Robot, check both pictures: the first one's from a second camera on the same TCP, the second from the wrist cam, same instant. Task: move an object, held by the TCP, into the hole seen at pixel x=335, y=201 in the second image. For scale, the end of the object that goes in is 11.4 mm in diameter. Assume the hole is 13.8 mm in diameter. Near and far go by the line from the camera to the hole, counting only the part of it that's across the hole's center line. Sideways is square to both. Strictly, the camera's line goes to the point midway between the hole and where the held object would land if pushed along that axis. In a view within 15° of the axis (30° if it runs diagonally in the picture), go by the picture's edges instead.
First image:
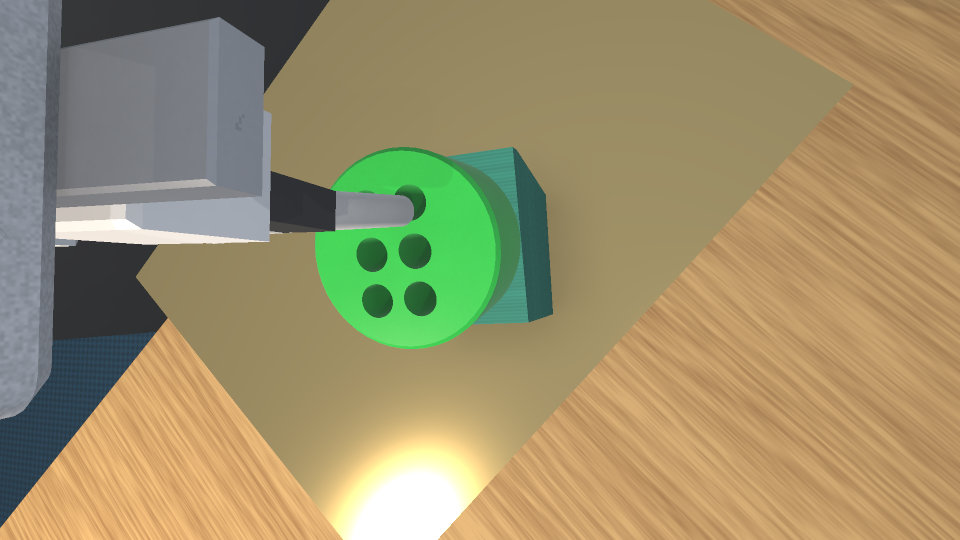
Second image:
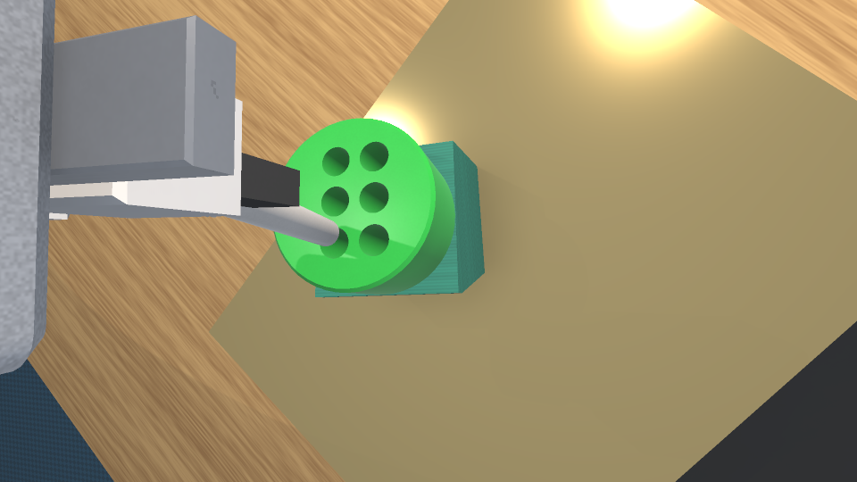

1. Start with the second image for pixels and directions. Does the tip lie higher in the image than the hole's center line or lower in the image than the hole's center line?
Lower

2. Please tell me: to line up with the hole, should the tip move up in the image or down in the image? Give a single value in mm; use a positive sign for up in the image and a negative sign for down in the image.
+14

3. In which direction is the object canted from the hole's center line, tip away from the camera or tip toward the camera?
Away

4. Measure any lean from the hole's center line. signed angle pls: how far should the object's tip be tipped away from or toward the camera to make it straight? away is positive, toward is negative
-5.5°

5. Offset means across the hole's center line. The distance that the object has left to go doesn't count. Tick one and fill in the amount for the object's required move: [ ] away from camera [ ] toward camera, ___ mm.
Away from camera, 7 mm

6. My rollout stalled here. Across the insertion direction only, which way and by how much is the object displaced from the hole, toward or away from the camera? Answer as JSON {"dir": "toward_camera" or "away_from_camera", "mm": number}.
{"dir": "toward_camera", "mm": 7}
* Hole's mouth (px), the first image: (414, 251)
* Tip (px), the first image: (402, 210)
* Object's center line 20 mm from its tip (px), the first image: (369, 210)
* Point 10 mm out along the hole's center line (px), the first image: (403, 253)
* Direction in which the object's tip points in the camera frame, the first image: [0.36, -0.11, 0.93]
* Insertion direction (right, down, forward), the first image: [0.27, -0.11, 0.96]
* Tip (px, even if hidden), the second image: (327, 233)
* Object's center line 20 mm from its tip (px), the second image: (304, 224)
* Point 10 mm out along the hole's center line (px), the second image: (323, 195)
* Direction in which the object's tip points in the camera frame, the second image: [0.17, 0.16, 0.97]
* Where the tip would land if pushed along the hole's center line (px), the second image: (334, 235)
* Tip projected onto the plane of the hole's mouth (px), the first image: (409, 210)

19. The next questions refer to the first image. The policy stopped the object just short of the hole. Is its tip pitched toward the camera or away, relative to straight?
Its tip is pitched toward the camera.

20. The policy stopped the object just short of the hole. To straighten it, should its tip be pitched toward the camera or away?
Its tip should be pitched away from the camera.
